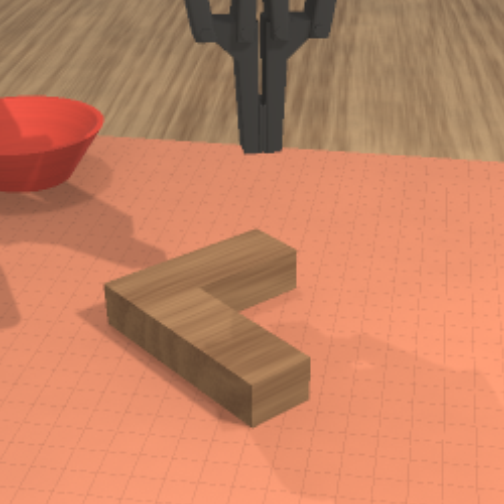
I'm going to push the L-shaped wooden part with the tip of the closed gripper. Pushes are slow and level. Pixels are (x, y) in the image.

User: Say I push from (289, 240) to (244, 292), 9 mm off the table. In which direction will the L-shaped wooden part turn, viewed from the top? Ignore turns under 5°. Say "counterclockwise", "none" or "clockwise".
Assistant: none
